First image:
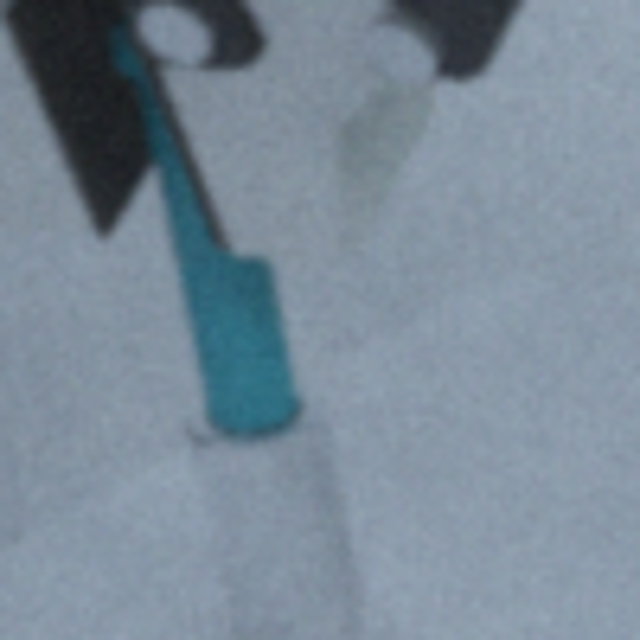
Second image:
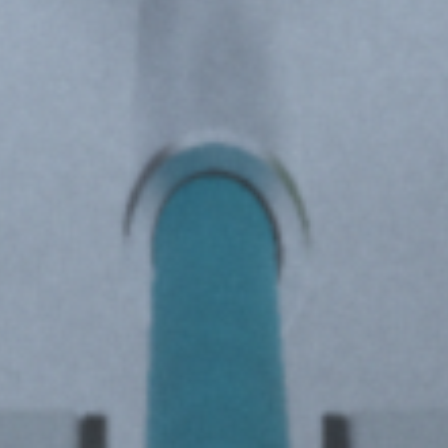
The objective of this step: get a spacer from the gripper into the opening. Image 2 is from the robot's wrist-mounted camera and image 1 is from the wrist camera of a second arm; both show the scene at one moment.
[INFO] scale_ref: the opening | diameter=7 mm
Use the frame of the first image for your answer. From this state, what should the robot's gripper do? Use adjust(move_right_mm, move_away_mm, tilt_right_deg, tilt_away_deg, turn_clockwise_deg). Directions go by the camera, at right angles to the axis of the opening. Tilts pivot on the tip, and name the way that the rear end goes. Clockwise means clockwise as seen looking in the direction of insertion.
adjust(0.1, -0.1, 0, 0, 0)
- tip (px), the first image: (253, 409)
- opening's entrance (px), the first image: (255, 411)
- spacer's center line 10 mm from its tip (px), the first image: (228, 283)
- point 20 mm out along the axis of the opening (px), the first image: (203, 154)
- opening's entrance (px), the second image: (216, 251)
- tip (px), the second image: (213, 252)
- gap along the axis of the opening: 0.2 mm
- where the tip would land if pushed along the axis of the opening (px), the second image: (213, 249)
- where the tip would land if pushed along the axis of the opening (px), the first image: (254, 411)
